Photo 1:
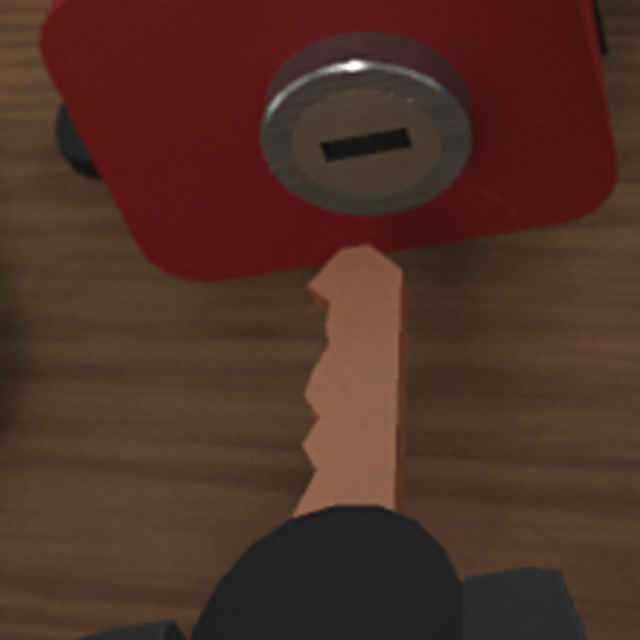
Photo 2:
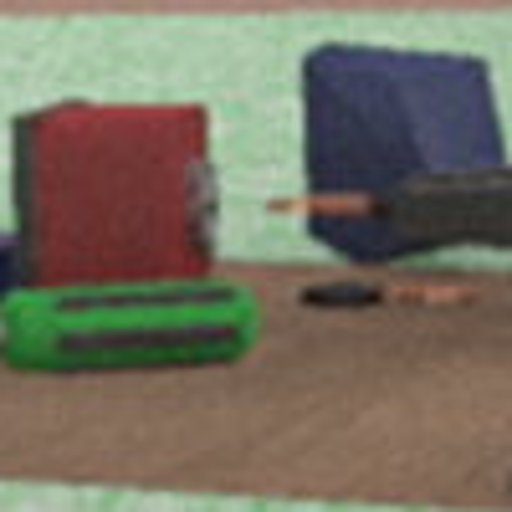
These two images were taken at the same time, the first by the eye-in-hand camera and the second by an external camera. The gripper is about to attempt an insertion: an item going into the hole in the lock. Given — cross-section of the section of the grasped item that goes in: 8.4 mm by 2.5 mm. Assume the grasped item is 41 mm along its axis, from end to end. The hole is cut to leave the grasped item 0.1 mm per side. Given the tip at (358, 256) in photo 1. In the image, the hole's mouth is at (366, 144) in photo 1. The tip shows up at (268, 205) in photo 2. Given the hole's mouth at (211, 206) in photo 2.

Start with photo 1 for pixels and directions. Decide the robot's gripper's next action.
It's lined up and straight, so guide it straight in.
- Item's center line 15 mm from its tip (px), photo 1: (347, 428)
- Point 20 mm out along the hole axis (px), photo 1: (353, 338)
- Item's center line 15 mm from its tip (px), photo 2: (336, 206)
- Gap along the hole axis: 12 mm
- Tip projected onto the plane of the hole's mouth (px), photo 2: (211, 205)
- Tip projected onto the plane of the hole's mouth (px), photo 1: (366, 143)
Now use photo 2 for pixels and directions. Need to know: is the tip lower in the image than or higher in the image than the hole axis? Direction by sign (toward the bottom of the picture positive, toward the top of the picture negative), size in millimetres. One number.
0
